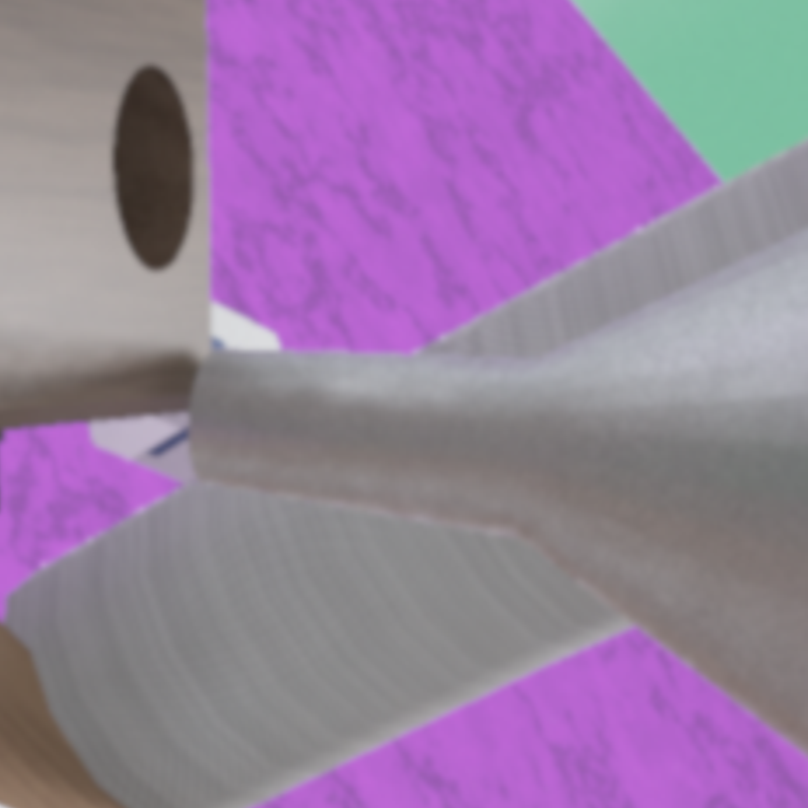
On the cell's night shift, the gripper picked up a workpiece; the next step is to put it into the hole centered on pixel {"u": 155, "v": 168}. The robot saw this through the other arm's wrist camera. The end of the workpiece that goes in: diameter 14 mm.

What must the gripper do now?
Swing the workpiece's rear end 5.2° toward the top of the picture and 2.2° toward the viewer, pivoting on its tip. Shift the workpiece 20.2 mm toward the top of the picture and 7.7 mm toward the viewer. Then guide it straight in.
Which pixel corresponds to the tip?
(212, 415)
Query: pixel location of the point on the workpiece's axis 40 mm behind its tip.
(722, 468)
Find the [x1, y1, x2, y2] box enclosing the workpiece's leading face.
[188, 348, 235, 483]
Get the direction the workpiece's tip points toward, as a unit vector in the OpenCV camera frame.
[-0.87, -0.08, 0.49]
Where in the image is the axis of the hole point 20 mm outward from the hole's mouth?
(399, 156)
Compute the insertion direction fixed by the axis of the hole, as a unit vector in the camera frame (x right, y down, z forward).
[-0.85, 0.01, 0.53]
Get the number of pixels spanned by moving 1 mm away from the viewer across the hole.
5.0
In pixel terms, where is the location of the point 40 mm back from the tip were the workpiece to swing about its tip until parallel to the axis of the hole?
(720, 420)
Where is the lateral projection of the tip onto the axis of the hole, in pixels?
(171, 167)
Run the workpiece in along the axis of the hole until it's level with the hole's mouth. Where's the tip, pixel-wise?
(195, 415)
